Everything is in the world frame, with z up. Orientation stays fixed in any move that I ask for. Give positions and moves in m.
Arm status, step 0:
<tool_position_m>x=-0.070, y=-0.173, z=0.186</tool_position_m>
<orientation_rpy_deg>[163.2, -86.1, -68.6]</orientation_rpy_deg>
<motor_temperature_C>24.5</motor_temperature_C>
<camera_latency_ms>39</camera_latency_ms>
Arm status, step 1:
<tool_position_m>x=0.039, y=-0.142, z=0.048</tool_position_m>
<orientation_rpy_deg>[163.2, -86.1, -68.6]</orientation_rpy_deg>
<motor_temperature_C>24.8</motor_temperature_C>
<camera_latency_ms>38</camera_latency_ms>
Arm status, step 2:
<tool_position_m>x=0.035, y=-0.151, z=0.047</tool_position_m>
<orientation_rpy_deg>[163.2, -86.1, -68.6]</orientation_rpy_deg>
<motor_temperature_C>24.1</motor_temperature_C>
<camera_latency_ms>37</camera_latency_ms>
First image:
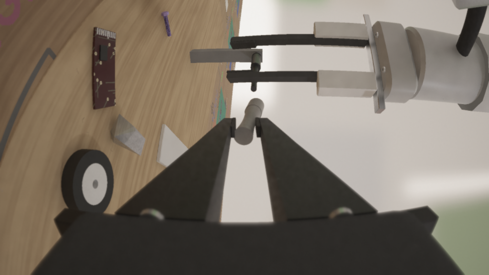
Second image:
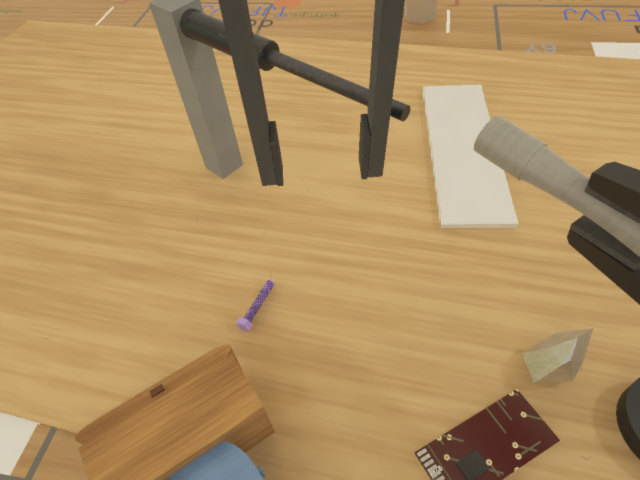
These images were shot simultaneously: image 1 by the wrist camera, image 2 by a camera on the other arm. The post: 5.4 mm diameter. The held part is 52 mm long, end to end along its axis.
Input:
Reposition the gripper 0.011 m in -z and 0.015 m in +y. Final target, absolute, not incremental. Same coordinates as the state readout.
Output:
x=0.035, y=-0.136, z=0.036

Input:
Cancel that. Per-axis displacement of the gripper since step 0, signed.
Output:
x=0.105, y=0.022, z=-0.139
